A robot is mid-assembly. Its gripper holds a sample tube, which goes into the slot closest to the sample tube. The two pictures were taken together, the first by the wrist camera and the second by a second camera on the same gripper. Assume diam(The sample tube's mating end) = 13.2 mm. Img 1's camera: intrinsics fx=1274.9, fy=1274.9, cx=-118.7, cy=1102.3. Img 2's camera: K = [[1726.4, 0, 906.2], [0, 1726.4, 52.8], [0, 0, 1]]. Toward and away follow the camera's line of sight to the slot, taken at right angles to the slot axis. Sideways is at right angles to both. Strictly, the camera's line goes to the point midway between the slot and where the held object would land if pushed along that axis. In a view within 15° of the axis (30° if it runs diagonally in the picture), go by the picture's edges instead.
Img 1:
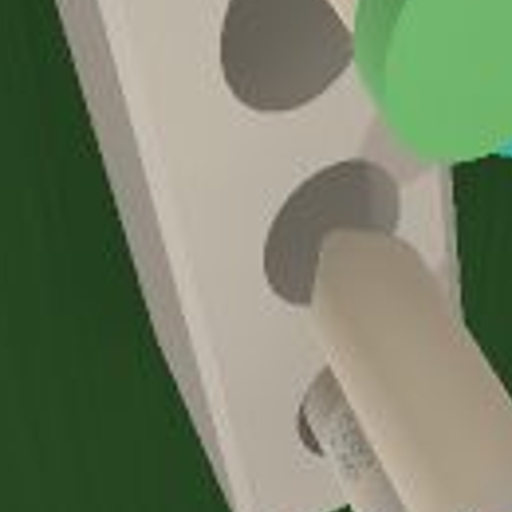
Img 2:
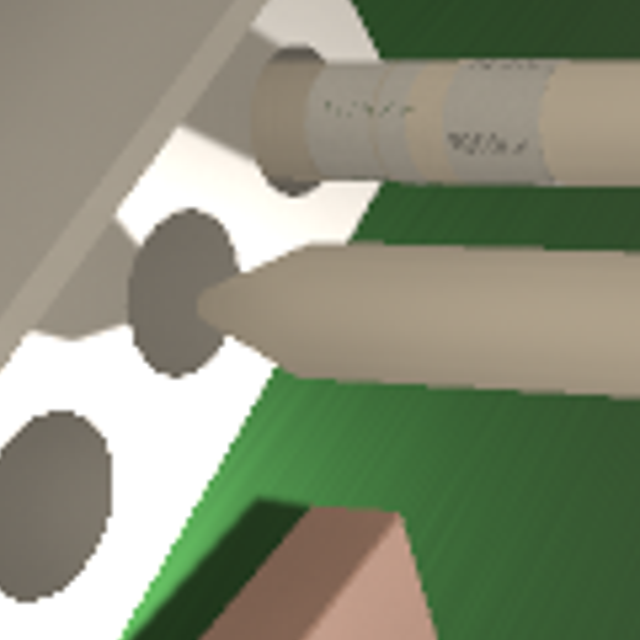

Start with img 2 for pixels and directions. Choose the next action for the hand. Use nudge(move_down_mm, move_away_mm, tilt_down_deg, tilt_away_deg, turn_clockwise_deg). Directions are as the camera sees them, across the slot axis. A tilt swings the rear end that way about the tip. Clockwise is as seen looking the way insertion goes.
nudge(-1.1, 0.4, 0, 0, 0)
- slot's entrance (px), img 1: [331, 236]
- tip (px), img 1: [334, 242]
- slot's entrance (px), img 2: [186, 292]
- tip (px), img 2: [208, 304]
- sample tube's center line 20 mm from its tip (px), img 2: [385, 313]
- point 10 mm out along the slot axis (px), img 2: [272, 296]
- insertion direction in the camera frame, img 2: [-0.96, 0.00, 0.27]
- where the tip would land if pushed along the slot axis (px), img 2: [182, 303]
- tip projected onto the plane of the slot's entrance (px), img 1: [326, 229]

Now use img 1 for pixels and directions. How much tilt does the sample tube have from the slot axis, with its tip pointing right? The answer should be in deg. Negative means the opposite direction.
0
